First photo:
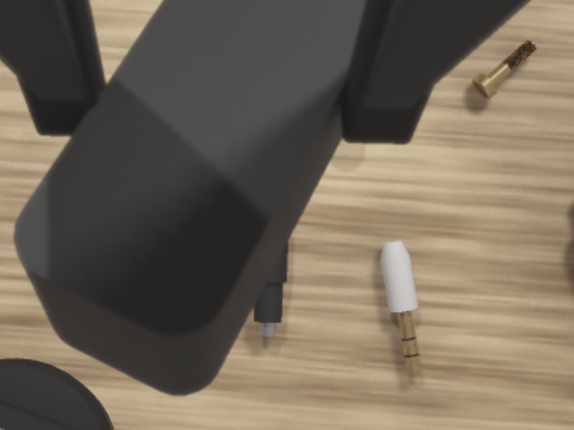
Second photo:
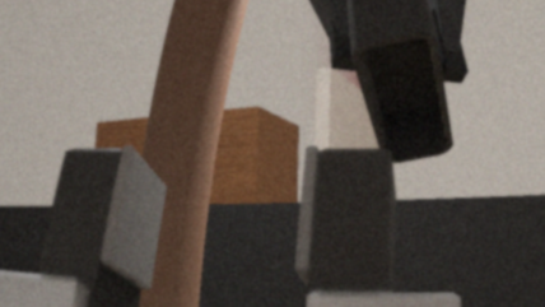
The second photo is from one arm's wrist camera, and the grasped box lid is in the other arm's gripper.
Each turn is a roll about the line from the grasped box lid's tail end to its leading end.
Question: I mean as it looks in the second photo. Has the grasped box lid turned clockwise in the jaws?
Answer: no
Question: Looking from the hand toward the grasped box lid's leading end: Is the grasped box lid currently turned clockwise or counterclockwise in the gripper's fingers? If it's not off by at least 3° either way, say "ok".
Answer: clockwise
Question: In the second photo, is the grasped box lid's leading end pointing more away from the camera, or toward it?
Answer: toward
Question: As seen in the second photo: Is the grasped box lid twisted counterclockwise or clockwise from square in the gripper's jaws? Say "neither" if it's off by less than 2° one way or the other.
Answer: counterclockwise
